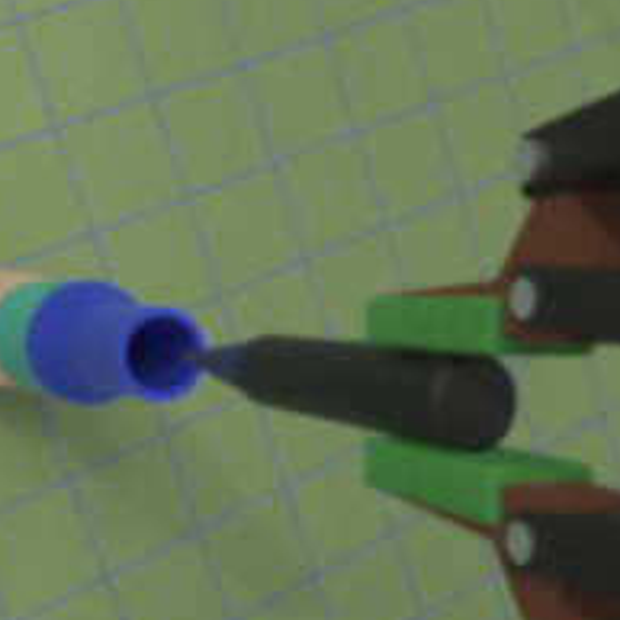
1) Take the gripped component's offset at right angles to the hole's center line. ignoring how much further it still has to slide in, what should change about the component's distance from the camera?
make it farther

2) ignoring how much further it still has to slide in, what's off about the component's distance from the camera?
it's too close

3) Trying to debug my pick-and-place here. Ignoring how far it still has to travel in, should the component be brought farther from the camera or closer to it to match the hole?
Farther
